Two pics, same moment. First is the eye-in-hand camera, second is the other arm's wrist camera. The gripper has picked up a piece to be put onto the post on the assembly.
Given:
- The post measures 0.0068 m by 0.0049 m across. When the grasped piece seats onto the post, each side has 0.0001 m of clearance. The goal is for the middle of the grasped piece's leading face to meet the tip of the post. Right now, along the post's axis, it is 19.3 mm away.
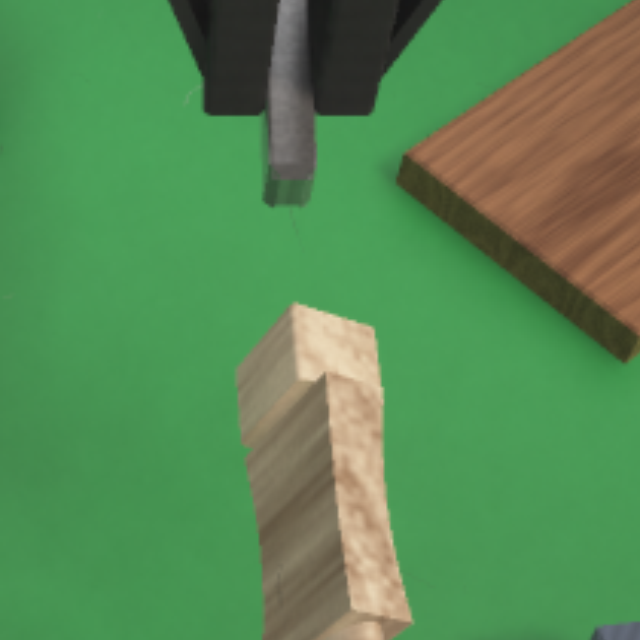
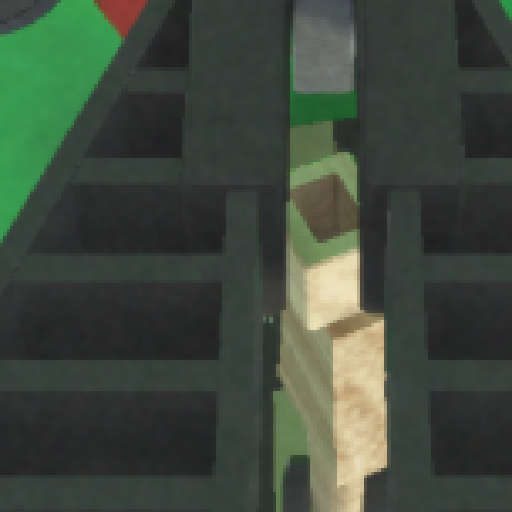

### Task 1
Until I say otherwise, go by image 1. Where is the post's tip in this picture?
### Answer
(289, 193)
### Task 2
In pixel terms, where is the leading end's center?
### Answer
(303, 348)
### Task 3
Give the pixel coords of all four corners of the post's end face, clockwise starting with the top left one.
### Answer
(274, 176), (312, 176), (305, 209), (268, 209)
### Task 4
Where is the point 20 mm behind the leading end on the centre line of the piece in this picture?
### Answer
(320, 520)
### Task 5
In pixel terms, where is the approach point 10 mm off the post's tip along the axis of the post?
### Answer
(293, 277)
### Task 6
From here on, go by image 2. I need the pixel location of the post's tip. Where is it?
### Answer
(323, 65)
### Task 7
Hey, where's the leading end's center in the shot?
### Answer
(327, 207)
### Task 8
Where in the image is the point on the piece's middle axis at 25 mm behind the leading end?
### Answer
(332, 368)
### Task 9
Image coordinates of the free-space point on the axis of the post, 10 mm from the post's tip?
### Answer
(323, 131)
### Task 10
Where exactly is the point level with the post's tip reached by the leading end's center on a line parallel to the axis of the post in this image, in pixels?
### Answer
(327, 87)
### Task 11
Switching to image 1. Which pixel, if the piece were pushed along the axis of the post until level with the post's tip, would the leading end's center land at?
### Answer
(296, 180)
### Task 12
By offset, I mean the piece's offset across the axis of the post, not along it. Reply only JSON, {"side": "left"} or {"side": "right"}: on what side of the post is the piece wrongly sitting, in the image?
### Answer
{"side": "right"}
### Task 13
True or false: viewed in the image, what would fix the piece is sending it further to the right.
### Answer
False
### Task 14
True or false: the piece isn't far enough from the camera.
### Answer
True
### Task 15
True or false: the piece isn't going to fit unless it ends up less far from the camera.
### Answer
False
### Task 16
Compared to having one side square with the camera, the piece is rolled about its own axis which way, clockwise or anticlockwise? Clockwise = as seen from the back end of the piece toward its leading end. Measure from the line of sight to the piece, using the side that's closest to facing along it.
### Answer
clockwise
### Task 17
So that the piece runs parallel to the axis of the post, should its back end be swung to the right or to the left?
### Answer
left
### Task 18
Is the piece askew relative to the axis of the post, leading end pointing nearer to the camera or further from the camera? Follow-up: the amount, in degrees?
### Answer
further, 9 degrees
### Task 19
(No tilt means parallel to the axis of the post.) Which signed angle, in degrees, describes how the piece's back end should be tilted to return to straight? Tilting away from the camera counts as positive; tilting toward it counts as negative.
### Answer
+9°
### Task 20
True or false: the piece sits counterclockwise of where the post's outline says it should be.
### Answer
False.
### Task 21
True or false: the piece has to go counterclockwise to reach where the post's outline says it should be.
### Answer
True.
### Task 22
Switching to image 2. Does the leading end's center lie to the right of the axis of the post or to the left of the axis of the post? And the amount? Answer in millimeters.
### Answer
right, 0.4 mm
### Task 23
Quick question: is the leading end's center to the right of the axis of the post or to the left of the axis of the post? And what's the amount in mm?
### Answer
right, 0.4 mm
